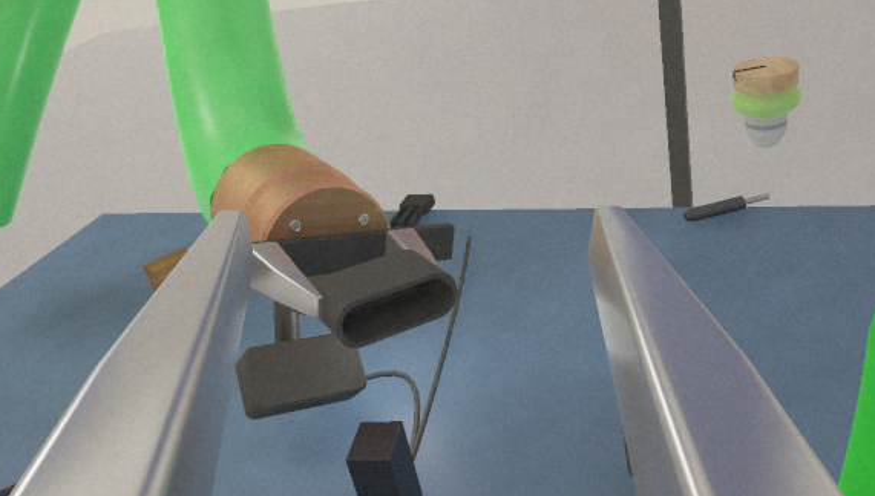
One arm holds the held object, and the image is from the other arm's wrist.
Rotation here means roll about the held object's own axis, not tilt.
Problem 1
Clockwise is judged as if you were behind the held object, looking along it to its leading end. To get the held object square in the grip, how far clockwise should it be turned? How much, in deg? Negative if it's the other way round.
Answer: -12
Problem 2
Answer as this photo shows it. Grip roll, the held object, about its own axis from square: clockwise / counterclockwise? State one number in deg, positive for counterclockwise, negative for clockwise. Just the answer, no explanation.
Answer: 12
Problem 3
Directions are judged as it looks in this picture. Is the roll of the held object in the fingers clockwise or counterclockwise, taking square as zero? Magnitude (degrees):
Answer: Counterclockwise, 12°
